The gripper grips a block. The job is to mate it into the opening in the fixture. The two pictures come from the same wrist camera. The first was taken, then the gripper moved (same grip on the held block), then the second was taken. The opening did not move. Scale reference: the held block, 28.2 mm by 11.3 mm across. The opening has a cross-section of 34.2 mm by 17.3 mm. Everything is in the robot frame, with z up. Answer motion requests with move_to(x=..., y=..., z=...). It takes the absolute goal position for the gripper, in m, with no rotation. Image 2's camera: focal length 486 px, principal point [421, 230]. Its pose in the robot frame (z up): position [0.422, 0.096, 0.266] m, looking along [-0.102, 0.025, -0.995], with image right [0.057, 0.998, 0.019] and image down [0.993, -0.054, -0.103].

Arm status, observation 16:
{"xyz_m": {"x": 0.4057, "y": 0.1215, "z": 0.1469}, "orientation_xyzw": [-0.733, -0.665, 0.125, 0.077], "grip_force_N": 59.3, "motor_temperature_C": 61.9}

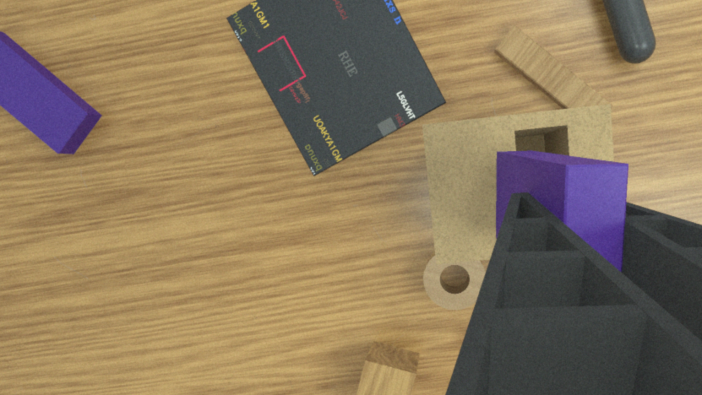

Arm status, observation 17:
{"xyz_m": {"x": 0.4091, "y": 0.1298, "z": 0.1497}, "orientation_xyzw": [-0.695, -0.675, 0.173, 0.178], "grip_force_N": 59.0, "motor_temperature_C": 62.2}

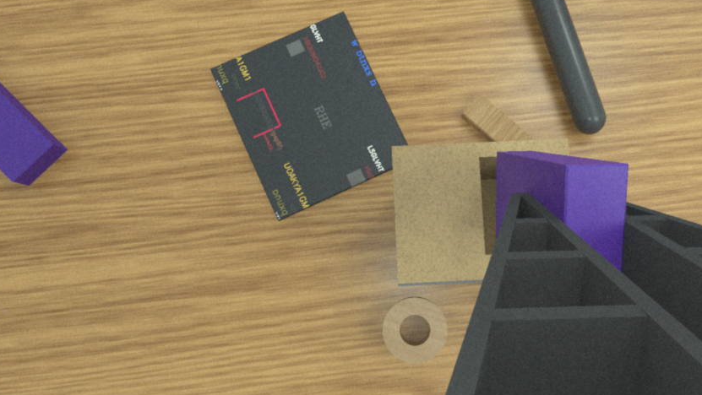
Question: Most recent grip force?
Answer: 59.0 N
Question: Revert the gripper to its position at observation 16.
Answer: move_to(x=0.4057, y=0.1215, z=0.1469)
